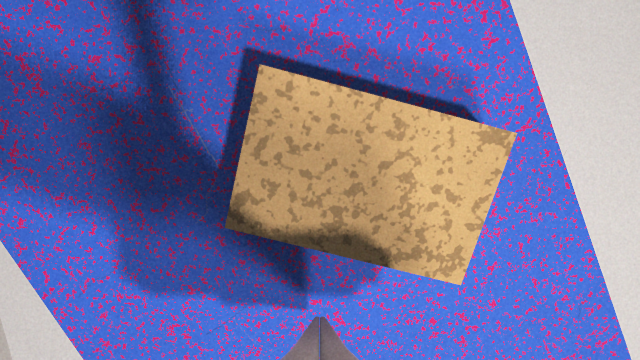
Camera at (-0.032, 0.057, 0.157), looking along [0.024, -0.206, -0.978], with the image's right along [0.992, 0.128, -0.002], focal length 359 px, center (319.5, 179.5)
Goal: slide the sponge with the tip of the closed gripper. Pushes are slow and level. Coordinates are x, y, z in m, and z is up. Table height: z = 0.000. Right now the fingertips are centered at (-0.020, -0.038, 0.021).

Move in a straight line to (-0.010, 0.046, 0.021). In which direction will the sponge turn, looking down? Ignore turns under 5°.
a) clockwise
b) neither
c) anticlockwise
b

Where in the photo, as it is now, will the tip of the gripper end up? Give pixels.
(376, 140)

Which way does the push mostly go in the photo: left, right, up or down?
up

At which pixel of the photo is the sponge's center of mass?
(362, 174)
